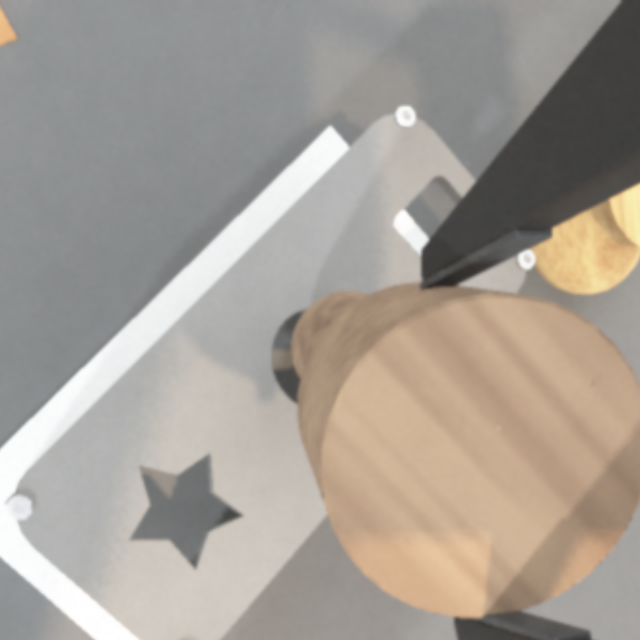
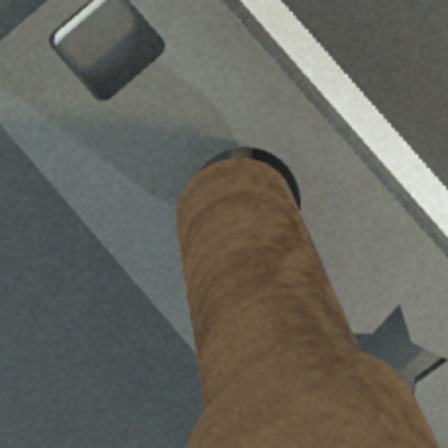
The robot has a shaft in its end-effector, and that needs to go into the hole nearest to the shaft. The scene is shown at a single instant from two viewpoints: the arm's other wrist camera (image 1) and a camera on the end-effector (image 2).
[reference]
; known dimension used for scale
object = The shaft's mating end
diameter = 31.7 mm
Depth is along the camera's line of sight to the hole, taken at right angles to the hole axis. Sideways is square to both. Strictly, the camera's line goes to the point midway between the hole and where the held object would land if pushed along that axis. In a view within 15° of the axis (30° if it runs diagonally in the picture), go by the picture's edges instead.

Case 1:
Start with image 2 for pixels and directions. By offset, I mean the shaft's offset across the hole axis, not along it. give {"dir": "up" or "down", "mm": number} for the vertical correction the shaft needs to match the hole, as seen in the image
{"dir": "down", "mm": 1.4}
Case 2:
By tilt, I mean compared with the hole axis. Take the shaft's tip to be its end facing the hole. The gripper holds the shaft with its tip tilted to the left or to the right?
The tip is tilted to the left.
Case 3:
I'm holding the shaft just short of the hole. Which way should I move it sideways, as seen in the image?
Right.
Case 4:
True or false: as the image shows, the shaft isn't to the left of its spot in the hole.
False
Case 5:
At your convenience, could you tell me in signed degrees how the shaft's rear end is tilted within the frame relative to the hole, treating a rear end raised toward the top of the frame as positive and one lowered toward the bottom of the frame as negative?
-16°
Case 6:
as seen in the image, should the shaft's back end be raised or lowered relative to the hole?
it should be raised.
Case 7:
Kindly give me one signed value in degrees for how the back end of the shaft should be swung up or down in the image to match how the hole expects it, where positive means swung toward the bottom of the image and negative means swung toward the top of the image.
-16°
